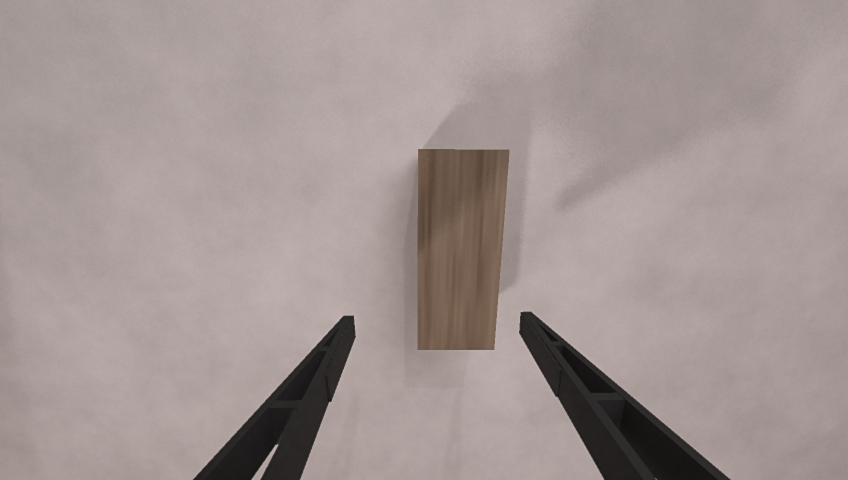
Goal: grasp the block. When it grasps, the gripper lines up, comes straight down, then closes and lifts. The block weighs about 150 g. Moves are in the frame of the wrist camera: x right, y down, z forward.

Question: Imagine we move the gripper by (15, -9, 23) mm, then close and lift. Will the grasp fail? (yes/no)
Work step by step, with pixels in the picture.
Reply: Open fingertips: (395, 296) and (534, 292)
Their height above the table: 60 mm
Way in: clear.
Between the pads: nothing. They close 9 mm short of it.
Answer: yes
